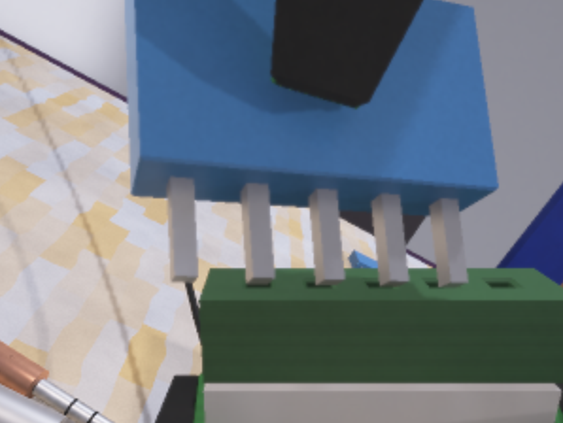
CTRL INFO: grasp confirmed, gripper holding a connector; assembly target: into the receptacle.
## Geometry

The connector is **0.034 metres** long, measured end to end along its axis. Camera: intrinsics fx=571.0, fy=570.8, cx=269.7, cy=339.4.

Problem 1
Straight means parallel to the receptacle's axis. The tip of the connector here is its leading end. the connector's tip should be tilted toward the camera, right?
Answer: no

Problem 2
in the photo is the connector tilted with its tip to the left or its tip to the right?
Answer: right

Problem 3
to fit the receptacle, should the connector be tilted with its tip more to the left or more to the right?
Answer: left

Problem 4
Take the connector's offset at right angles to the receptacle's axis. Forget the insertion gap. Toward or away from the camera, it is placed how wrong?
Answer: Too much toward the camera

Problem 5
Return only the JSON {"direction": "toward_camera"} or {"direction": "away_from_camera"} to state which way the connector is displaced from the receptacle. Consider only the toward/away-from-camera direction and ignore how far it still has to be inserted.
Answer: {"direction": "toward_camera"}

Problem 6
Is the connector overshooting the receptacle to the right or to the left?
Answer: left
